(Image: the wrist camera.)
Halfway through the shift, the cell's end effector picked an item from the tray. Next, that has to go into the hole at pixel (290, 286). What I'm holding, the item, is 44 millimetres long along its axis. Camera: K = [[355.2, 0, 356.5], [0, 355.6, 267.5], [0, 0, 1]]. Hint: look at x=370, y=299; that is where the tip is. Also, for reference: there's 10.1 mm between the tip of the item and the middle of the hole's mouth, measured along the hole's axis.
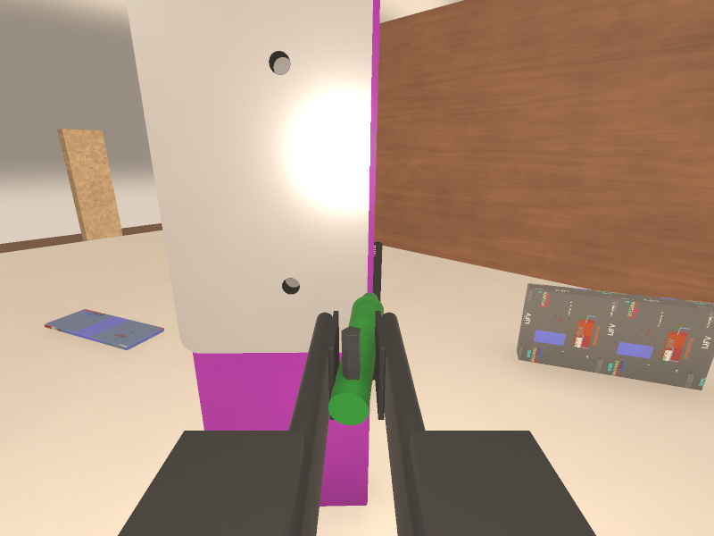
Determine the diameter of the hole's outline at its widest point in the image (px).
17
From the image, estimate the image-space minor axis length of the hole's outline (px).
16
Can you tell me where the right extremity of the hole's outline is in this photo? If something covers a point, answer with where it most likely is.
x=299, y=287
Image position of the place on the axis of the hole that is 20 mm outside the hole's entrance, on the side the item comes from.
x=279, y=313
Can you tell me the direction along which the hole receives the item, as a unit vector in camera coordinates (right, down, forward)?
[-0.03, -0.31, 0.95]
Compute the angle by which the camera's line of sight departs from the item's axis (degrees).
27
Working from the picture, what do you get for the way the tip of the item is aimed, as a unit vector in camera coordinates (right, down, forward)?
[0.12, -0.36, 0.92]
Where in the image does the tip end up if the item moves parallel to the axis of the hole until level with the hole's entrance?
x=367, y=287
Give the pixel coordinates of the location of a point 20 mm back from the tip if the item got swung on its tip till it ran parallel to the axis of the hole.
x=375, y=332
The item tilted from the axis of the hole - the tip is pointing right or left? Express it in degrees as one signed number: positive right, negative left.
+8
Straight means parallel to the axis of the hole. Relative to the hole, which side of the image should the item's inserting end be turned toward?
Left
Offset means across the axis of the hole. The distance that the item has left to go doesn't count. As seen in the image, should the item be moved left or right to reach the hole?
Left
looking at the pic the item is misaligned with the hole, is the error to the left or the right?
to the right
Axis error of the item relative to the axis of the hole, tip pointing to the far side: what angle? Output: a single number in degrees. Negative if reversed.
-5
